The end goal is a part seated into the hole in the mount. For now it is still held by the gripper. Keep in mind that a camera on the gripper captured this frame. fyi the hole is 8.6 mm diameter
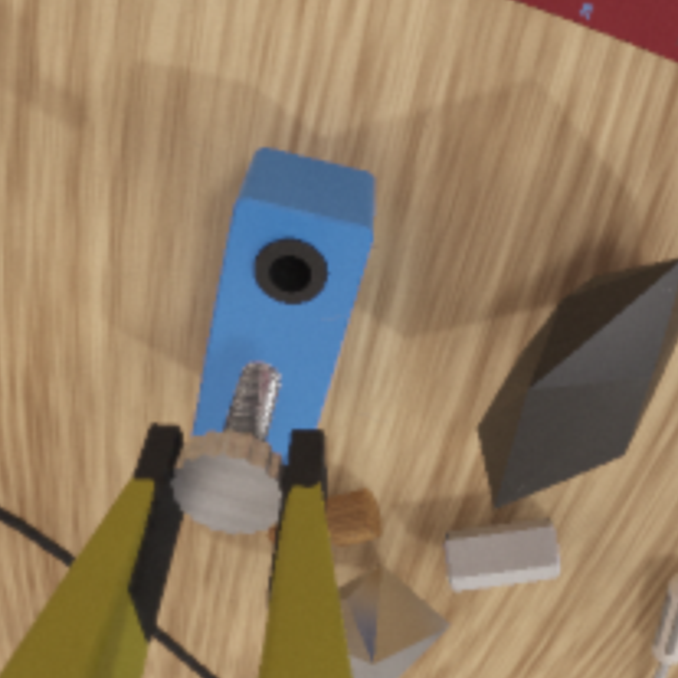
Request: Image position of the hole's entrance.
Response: (290, 274)
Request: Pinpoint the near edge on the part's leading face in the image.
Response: (264, 361)
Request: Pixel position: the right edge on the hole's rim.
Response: (311, 278)
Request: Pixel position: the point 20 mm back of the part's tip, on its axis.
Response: (240, 449)
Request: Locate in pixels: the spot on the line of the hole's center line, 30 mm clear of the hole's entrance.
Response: (271, 366)
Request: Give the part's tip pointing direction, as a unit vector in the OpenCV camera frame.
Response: [0.08, -0.51, 0.86]
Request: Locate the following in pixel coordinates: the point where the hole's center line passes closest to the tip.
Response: (279, 326)
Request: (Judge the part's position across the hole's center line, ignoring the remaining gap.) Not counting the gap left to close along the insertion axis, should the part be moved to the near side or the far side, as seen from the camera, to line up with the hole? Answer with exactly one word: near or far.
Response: near
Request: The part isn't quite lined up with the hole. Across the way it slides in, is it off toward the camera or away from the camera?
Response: away
